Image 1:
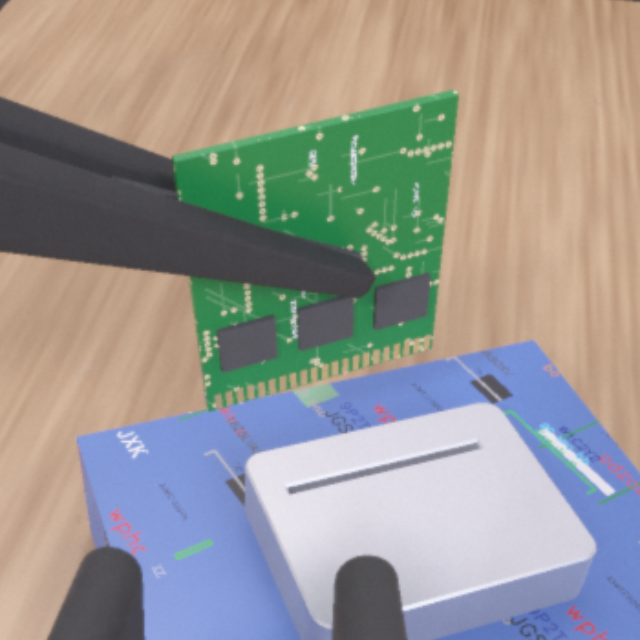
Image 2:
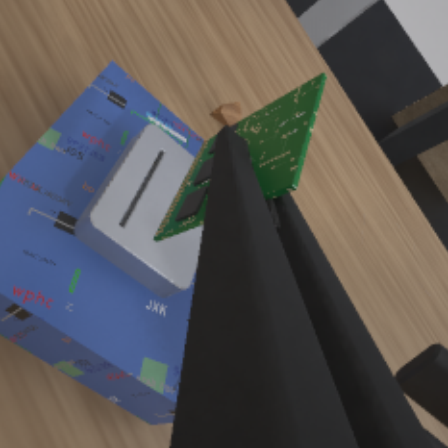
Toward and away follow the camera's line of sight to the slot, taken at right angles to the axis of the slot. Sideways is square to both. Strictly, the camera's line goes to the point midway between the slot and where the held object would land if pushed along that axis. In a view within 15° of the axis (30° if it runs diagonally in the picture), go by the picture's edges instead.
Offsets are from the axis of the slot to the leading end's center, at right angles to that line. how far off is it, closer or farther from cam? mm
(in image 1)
closer, 10.5 mm

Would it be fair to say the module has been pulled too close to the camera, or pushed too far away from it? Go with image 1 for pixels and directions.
pulled

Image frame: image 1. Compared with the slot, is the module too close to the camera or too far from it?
Too close

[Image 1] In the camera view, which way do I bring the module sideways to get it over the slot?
To the right

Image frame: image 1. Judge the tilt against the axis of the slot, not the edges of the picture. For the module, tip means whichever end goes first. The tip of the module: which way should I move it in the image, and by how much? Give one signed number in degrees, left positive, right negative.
3°

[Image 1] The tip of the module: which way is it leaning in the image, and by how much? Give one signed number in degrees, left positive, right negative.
-3°

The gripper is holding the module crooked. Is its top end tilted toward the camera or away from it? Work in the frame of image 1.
toward

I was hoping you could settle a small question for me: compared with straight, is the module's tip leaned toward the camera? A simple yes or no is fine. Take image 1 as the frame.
No

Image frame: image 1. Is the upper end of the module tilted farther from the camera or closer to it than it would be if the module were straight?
closer
